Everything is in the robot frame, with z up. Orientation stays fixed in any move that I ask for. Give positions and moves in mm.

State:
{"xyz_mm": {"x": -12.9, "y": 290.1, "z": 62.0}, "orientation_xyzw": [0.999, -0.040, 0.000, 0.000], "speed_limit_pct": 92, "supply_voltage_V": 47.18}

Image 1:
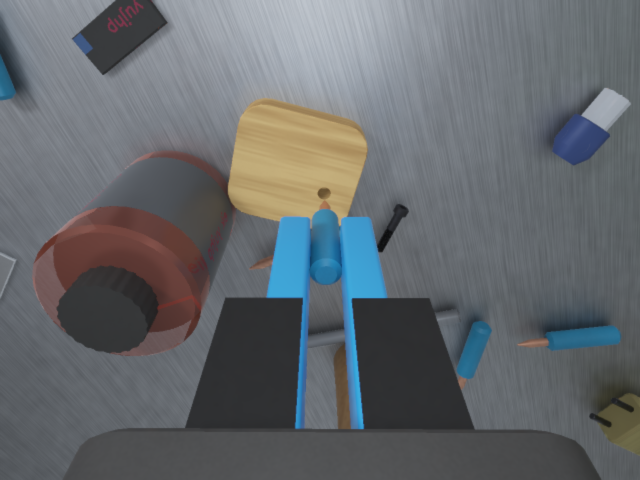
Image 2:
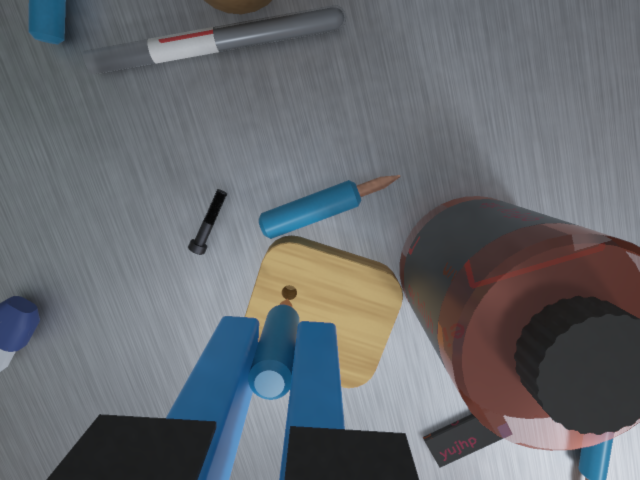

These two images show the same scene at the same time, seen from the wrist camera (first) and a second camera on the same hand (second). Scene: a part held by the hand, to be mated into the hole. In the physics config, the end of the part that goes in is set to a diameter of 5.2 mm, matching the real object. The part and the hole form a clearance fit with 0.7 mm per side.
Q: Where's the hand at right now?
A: {"x": -12.9, "y": 290.1, "z": 62.0}

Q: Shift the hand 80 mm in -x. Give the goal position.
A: {"x": -92.9, "y": 290.1, "z": 62.0}

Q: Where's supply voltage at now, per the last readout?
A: 47.18 V
